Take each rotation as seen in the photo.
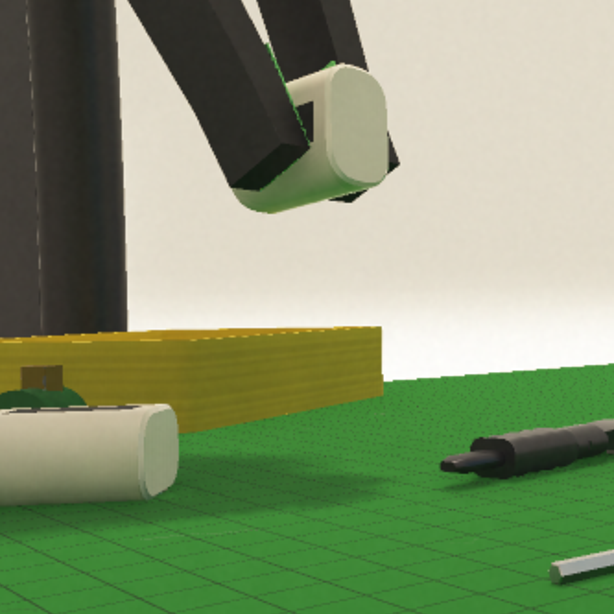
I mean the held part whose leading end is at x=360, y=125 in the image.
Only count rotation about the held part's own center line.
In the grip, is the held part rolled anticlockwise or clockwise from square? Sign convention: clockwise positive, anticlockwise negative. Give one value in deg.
+4.7
